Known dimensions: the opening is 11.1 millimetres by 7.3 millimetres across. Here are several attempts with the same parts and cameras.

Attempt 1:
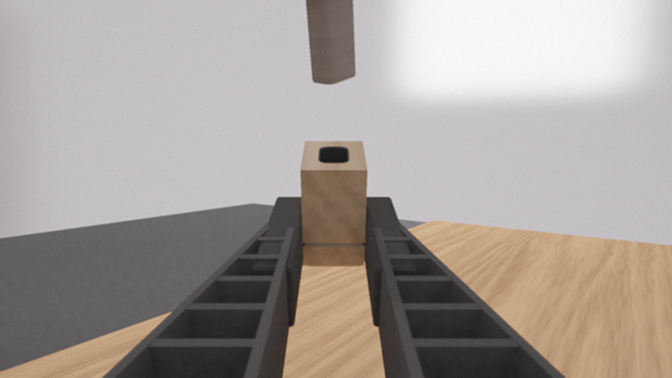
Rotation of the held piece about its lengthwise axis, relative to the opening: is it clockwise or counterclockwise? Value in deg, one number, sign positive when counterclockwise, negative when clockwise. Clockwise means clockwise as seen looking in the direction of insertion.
-39.8
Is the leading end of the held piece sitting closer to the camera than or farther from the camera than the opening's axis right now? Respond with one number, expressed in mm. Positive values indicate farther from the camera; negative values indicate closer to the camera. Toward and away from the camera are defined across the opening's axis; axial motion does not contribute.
-5

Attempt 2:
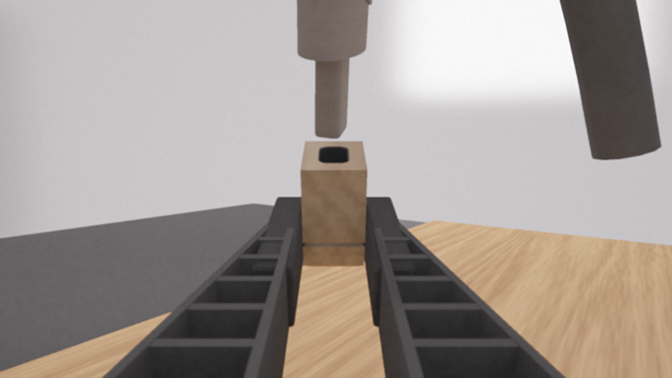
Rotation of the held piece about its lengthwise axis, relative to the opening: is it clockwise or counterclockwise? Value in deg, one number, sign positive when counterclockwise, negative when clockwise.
-14.3
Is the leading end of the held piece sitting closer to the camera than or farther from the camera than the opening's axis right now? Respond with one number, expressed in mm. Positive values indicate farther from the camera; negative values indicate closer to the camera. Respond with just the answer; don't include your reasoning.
-2

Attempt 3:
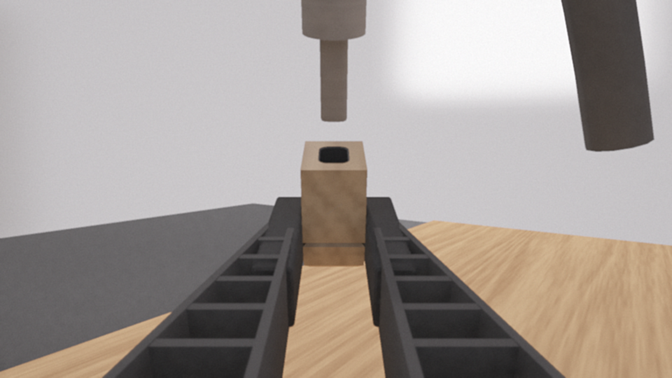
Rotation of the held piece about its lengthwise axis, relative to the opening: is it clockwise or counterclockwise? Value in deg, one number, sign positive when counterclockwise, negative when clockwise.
0.0
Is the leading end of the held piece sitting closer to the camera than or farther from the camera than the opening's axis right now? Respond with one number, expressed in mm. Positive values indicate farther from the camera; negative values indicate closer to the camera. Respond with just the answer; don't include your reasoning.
0

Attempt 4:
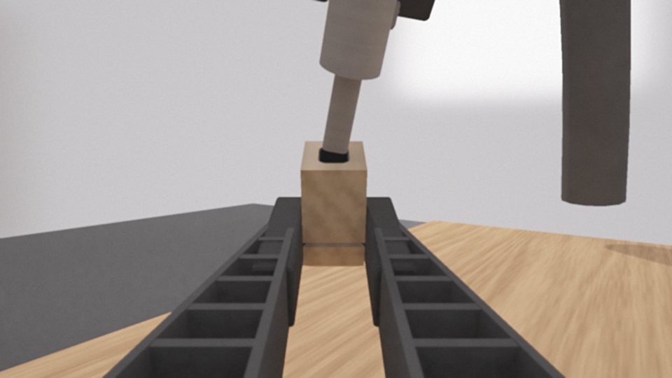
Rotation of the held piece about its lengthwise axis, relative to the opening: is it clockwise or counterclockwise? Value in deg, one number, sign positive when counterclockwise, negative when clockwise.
-1.8
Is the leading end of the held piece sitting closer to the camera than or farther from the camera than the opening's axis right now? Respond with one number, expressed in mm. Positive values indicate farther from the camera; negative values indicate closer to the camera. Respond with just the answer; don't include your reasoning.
-2

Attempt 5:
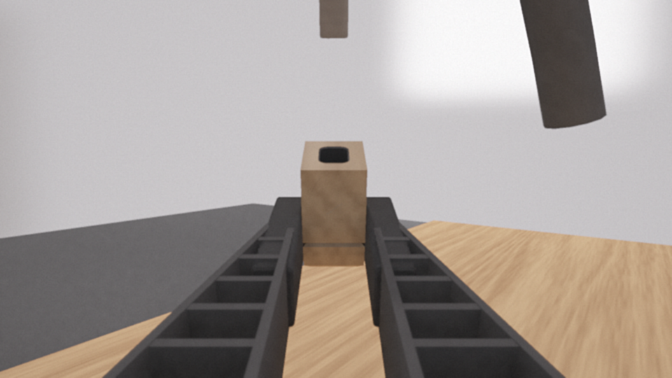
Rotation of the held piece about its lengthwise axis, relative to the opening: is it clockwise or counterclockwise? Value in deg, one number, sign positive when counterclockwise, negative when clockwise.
0.0
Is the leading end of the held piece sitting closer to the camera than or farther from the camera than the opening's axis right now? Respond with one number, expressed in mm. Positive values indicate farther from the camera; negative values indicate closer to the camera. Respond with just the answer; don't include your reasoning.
0

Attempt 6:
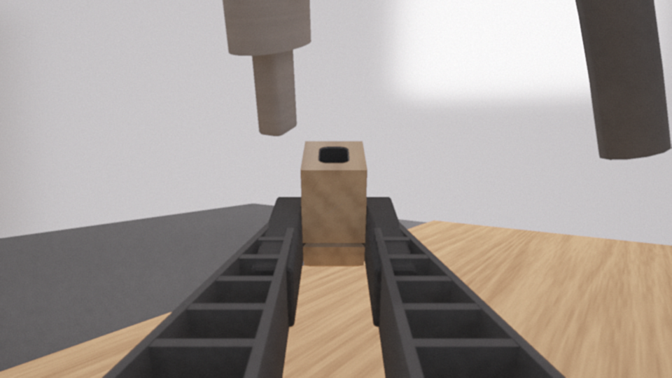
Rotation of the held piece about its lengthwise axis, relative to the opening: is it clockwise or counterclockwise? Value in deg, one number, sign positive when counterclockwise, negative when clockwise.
-23.4
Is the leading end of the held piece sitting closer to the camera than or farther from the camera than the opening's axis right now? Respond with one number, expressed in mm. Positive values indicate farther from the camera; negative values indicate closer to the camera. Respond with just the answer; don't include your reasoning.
-2

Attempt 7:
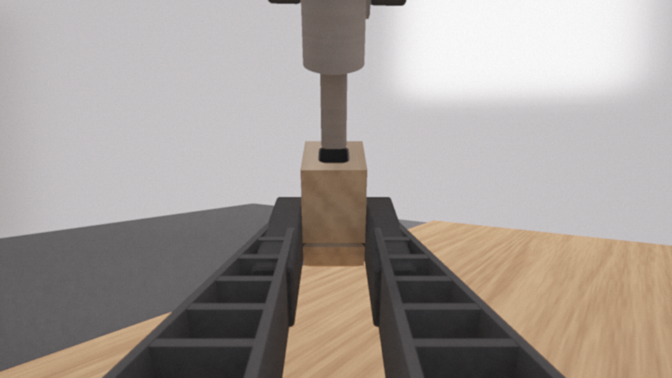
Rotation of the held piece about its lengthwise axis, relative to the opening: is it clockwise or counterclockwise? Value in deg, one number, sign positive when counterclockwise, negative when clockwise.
0.0
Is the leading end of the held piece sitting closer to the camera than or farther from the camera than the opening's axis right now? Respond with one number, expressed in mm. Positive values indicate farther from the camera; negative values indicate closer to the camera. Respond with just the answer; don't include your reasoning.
0

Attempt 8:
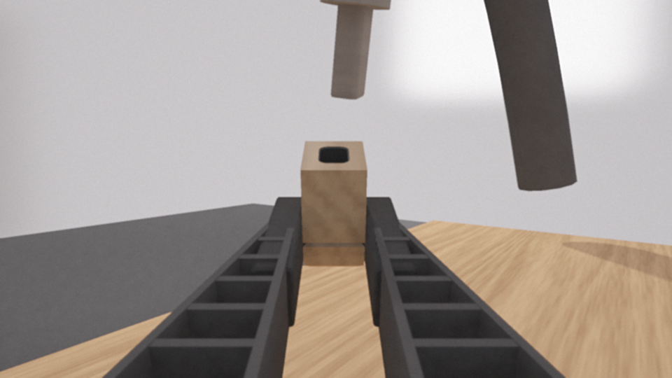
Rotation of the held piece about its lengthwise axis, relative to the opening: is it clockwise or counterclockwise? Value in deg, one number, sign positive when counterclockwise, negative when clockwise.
-17.3
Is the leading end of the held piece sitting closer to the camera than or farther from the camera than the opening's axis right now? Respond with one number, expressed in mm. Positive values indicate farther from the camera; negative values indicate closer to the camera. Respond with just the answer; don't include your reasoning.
-3
